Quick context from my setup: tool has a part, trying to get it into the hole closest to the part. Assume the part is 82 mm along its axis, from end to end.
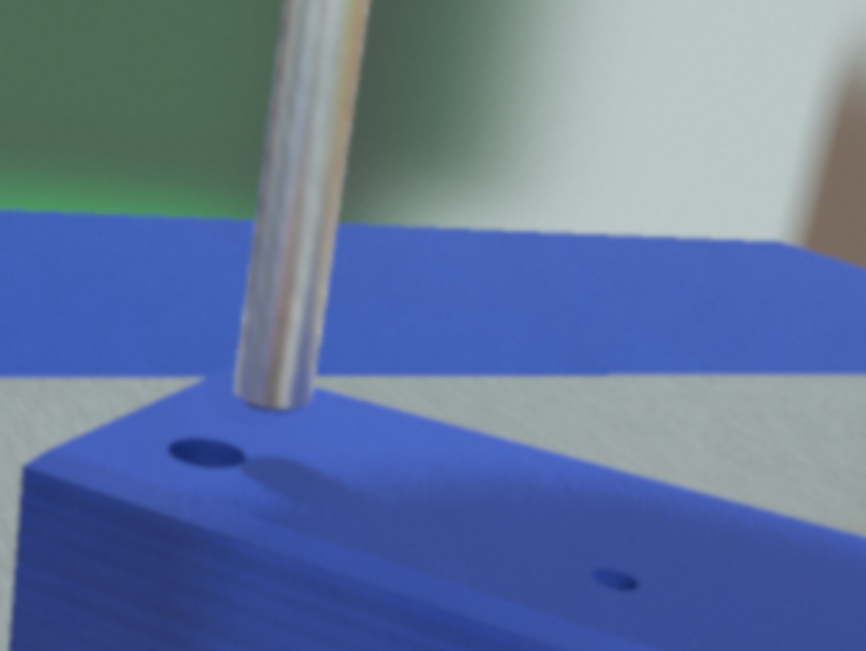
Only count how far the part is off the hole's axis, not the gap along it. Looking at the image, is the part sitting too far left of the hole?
No
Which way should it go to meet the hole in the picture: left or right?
Left
